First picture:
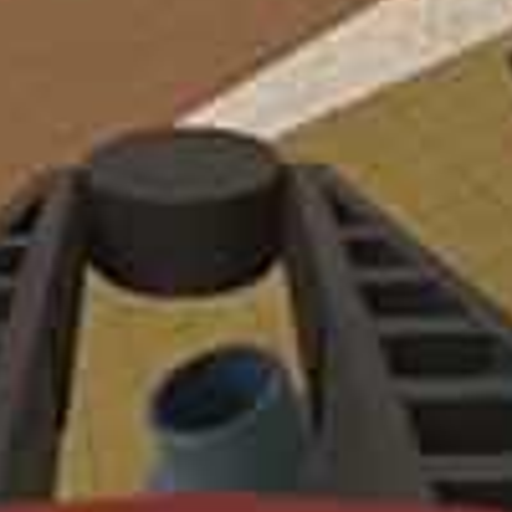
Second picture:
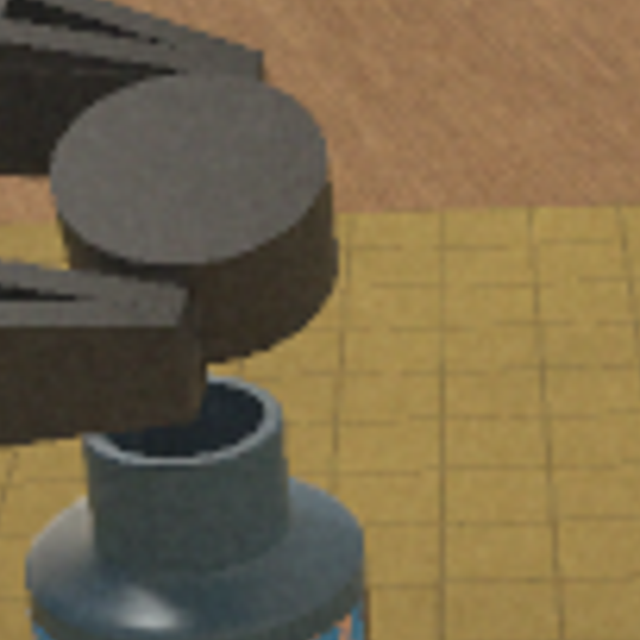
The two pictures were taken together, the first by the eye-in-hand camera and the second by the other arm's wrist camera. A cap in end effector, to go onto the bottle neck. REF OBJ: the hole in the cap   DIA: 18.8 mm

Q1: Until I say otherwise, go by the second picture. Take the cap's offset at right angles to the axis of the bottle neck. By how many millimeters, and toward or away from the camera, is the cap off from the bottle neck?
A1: 4.0 mm toward the camera.

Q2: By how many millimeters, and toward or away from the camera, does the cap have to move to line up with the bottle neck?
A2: 4.0 mm away from the camera.

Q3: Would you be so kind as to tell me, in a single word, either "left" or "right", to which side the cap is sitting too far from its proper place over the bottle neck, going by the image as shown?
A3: right

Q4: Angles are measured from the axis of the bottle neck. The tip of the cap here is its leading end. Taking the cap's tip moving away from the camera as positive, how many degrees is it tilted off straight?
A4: 21°

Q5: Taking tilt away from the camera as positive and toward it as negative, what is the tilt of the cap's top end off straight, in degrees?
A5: -21°

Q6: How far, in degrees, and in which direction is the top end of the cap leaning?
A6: 3° to the left
